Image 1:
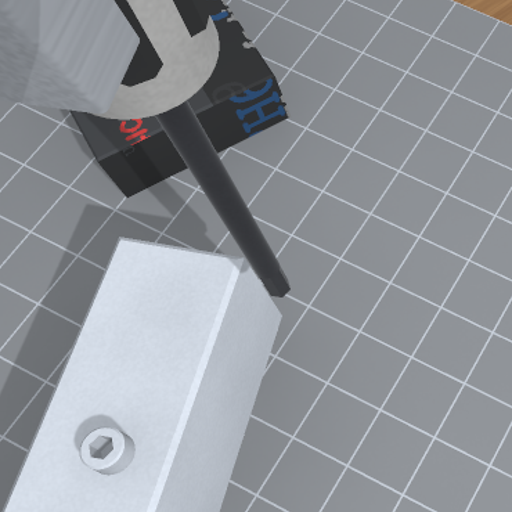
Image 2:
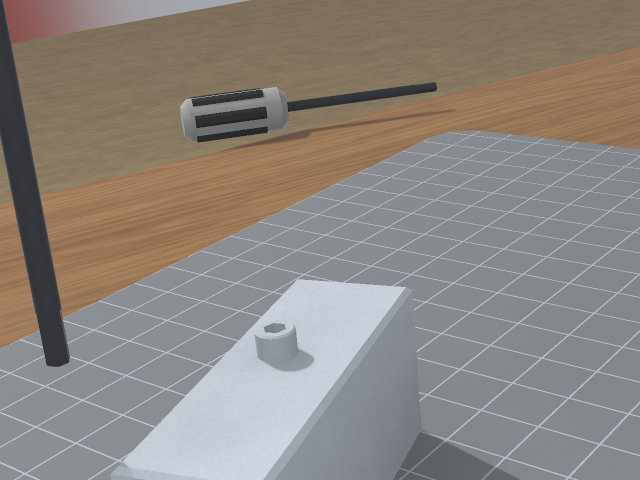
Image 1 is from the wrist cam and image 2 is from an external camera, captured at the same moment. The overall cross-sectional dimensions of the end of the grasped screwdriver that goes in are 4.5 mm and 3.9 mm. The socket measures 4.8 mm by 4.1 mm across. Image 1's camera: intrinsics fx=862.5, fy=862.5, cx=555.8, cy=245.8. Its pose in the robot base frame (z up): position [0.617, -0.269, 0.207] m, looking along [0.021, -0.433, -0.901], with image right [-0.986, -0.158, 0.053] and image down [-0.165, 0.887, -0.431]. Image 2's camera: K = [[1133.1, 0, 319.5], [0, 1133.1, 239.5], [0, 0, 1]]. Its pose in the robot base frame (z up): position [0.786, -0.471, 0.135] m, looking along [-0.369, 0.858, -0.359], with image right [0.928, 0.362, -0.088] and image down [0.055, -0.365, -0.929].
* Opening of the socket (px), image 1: [101, 447]
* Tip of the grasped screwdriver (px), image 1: [279, 288]
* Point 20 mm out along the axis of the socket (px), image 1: [50, 420]
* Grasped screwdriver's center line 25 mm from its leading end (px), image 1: [245, 231]
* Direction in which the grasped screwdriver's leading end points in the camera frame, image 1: [-0.06, 0.43, 0.90]
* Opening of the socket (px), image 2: [274, 328]
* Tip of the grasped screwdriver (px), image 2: [58, 362]
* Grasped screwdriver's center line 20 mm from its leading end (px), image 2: [37, 255]
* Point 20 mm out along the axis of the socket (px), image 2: [263, 231]
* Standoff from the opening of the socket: 0.74 cm
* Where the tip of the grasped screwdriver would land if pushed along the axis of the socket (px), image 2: [65, 399]
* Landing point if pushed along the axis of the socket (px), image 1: [288, 302]
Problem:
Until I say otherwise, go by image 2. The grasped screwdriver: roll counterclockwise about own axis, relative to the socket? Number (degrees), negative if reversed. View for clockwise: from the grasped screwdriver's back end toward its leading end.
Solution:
0.2
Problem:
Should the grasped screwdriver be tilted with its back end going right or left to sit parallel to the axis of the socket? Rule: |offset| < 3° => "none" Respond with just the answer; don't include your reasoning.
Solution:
none
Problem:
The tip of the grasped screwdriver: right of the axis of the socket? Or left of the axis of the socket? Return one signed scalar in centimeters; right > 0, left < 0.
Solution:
-3.97
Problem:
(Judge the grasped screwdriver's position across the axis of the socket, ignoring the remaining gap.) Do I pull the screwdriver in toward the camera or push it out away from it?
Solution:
Push it out away from the camera, 15.5 mm.
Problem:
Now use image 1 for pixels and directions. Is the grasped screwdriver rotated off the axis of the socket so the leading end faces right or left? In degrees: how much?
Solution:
Left, 0.3°
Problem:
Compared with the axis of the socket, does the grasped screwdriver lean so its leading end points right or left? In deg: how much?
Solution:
Left, 0.3°
